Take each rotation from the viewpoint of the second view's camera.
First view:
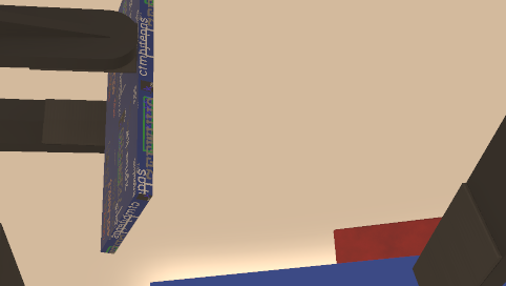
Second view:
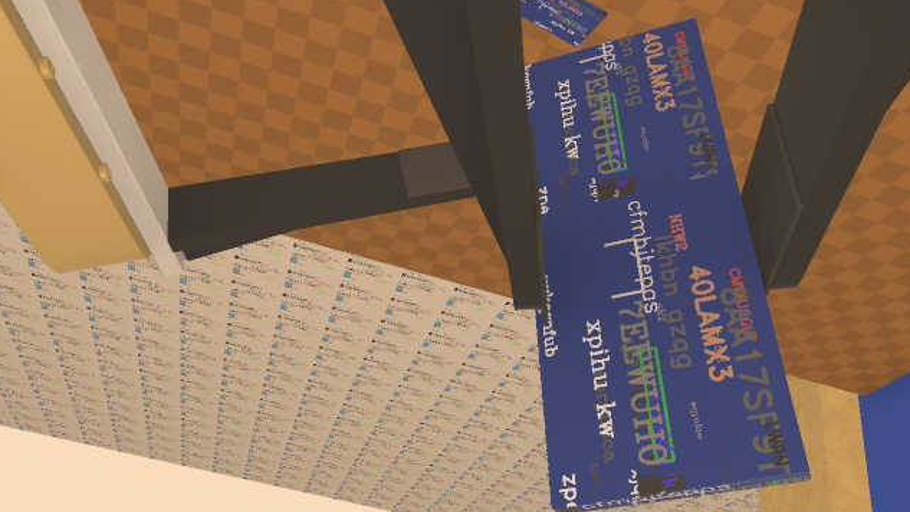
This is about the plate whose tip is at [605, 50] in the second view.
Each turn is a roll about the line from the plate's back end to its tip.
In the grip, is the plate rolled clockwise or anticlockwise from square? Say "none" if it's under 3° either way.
Anticlockwise
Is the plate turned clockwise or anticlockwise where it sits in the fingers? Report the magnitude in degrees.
Anticlockwise, 15°
